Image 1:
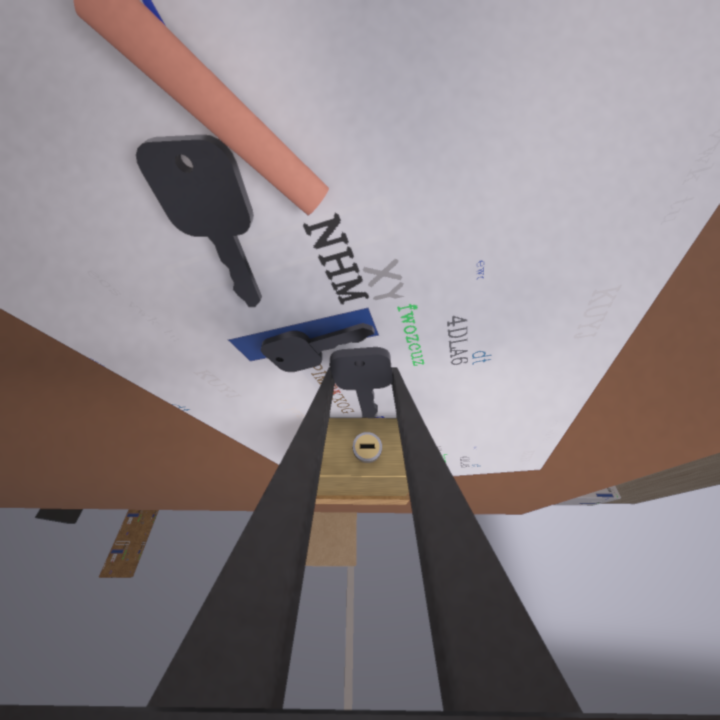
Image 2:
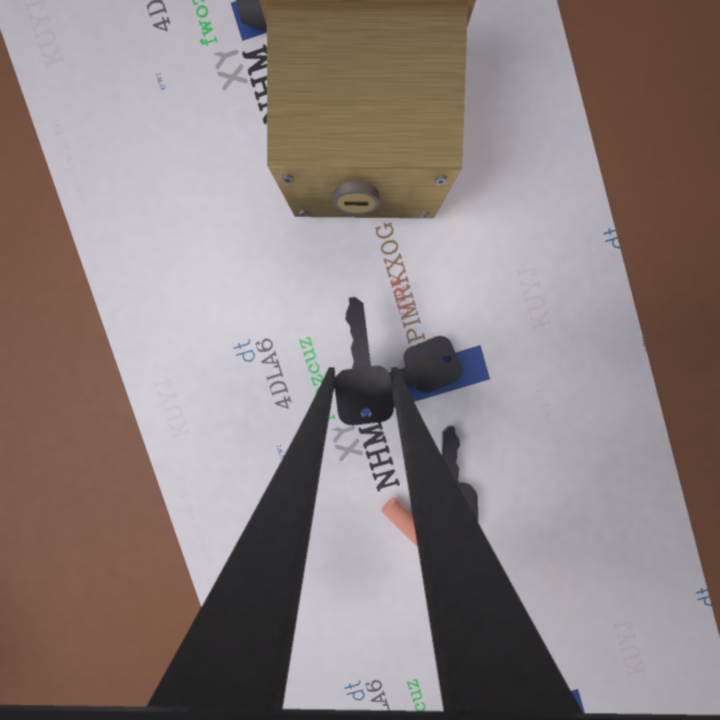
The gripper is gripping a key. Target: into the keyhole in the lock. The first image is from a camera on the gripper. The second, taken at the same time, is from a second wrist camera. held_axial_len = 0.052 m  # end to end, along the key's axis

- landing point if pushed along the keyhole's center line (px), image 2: (353, 206)
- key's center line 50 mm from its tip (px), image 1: (358, 356)

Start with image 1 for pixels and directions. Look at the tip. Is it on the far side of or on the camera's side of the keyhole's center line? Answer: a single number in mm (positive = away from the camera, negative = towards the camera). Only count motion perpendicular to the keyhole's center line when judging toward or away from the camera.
2.8

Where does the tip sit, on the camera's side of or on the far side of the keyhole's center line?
far side
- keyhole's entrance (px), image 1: (367, 446)
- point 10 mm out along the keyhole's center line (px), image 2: (356, 229)
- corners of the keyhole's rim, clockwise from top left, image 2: (343, 201), (368, 201), (368, 205), (344, 205)
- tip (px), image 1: (371, 416)
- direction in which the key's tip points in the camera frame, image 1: [0.13, 0.60, 0.79]
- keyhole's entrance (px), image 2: (356, 203)
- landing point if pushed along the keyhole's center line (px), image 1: (369, 441)
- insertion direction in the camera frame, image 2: [0.02, -1.00, -0.05]
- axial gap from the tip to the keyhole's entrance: 36.0 mm
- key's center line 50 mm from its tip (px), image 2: (366, 417)
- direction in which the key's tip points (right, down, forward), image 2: [-0.12, -0.99, -0.06]
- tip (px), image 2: (352, 297)
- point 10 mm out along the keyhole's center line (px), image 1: (367, 440)

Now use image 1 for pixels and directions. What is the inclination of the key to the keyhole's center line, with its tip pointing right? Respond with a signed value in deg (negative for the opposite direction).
8

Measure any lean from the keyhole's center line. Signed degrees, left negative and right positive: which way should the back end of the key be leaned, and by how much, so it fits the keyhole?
+8°

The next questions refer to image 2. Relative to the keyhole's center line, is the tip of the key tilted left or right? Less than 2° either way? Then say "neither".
left

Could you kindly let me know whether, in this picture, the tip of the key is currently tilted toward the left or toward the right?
The tip is tilted toward the left.
